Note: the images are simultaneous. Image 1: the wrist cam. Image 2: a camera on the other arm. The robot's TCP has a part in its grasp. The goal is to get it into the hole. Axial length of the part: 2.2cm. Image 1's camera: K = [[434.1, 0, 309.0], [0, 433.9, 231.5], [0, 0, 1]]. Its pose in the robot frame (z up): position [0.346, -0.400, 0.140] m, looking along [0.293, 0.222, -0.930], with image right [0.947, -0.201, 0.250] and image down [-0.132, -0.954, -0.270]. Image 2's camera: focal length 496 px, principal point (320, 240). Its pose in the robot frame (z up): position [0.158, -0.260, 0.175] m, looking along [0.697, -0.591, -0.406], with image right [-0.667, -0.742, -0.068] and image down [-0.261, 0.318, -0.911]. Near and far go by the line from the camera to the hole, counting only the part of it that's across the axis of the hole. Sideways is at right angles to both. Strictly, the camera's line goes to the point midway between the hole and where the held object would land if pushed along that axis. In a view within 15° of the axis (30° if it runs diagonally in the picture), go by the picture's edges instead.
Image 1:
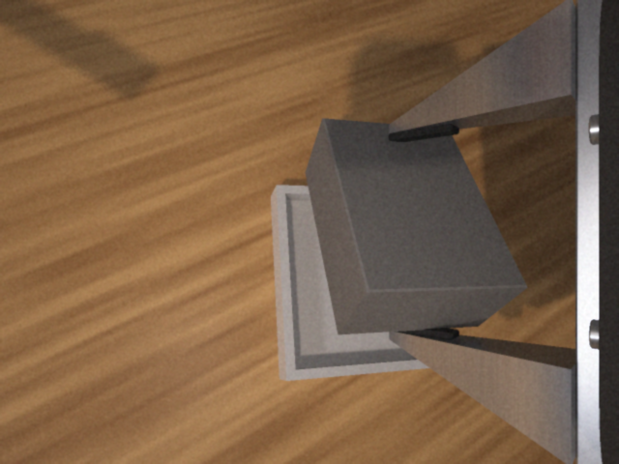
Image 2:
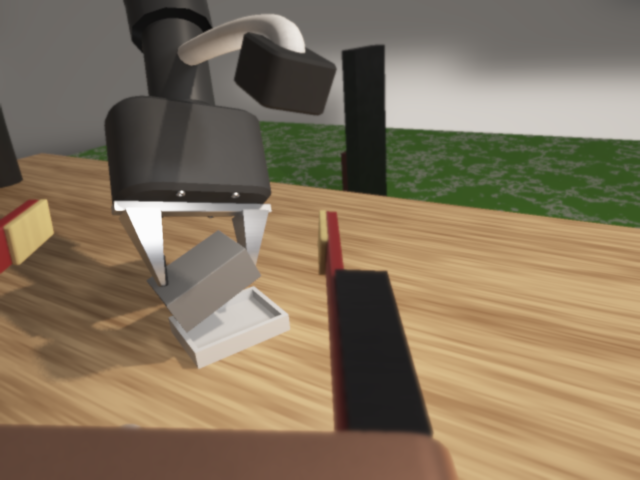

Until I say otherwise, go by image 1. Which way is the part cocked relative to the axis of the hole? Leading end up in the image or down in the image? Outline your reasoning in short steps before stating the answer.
Leading end at (384, 244)
20 mm back along its center line: (413, 199)
If it were straight, that would be at (418, 224)
The difference has a component of 24.8 px up in the image
At about 4.06 px/mm, that's 24.8 / 4.06 = 6.1 mm
Its rear end leans asin(6.1 / 20) = 18° that way, so its leading end points down in the image
=> Down
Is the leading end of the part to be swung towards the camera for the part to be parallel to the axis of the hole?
No
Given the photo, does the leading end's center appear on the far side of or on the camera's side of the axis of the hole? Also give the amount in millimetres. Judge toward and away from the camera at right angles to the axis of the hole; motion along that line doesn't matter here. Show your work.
Image 1: leading end at (384, 244), hole at (352, 275)
Image 2: leading end at (212, 291), hole at (227, 316)
Let g be the gap along the axis, d the offset away from image 1's camera, and s the offset downward in image 1
s ≈ -3.5 mm
In image 1 it looks 12.1 mm out along the axis: 0.39 g + 0.92 d + 0.03 s = 12.1
In image 2 it looks 16.3 mm out along the axis: 0.86 g + 0.37 d + 0.37 s = 16.3
Solving: g = 18.0 mm, d = 5.6 mm
=> Far side, 5.6 mm
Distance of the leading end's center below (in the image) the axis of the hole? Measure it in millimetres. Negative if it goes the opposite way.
-3.5
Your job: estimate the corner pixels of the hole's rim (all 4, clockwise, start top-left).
(285, 193), (400, 196), (421, 359), (295, 369)
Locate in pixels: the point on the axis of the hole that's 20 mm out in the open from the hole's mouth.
(377, 262)
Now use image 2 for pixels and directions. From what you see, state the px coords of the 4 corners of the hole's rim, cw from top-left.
(174, 317), (252, 289), (282, 314), (198, 348)
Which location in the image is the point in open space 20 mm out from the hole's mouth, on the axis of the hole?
(222, 287)
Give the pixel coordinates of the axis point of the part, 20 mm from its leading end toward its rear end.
(196, 267)
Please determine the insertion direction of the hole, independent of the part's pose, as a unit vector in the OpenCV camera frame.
[0.07, 0.91, 0.41]
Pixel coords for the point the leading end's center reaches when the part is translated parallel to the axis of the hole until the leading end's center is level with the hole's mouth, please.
(216, 316)
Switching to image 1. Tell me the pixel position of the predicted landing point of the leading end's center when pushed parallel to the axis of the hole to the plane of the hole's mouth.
(361, 257)
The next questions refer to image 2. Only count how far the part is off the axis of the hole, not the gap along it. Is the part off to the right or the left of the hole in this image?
The left
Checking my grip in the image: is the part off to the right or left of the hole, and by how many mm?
Left, 6.5 mm
